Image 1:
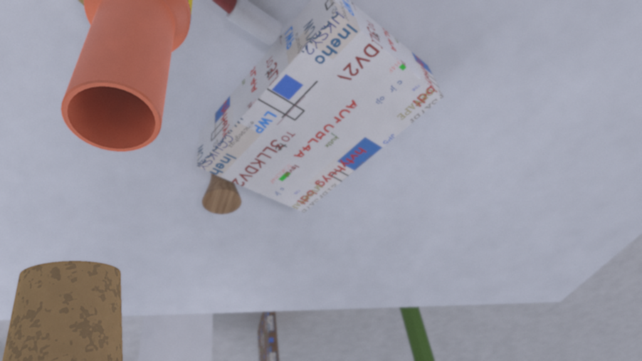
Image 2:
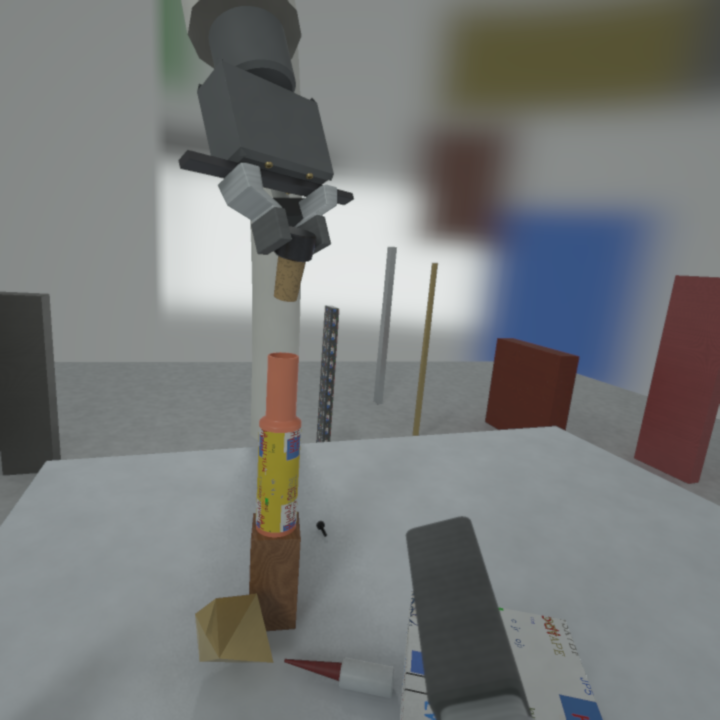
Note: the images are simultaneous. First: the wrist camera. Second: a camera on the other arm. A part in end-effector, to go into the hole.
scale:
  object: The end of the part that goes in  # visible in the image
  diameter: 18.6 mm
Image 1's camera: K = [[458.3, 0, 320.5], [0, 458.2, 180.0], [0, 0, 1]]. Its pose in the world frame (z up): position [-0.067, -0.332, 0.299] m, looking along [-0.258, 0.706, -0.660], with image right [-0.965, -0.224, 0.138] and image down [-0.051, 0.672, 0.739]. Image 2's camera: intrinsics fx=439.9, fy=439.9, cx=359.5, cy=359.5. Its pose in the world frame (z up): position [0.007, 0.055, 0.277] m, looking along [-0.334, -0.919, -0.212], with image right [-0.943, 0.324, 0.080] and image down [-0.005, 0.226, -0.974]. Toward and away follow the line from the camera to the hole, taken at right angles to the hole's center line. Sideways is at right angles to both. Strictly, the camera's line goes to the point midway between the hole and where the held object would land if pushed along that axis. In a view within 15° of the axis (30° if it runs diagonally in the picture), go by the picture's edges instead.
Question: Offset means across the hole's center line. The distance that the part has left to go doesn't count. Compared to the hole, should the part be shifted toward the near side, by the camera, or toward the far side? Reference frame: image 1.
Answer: Toward the near side, 2.0 mm.
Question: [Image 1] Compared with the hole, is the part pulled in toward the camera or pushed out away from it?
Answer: Pushed out
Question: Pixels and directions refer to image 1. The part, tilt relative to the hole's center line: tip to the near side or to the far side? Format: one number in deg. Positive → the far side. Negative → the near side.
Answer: -13
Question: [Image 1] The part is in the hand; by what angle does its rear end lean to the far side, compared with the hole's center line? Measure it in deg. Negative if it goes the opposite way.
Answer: +13
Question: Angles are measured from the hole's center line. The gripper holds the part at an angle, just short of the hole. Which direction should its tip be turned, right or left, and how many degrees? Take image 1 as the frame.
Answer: Right, 8 degrees
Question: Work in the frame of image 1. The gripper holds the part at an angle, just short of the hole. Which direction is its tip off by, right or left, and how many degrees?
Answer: Left, 8 degrees
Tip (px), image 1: (72, 274)
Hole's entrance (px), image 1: (112, 119)
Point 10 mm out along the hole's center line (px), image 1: (105, 148)
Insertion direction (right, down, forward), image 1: [-0.14, -0.74, 0.66]
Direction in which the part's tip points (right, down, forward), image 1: [-0.15, -0.89, 0.43]
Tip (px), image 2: (285, 297)
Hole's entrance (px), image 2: (283, 355)
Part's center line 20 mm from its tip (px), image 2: (290, 269)
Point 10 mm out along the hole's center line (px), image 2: (284, 341)
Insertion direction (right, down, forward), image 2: [-0.08, 0.97, 0.21]
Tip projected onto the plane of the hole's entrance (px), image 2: (282, 355)
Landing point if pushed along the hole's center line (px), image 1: (109, 125)
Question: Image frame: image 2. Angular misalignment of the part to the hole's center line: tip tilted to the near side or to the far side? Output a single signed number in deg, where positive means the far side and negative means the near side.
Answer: +14
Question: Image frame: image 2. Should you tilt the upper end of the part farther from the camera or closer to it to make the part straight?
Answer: farther
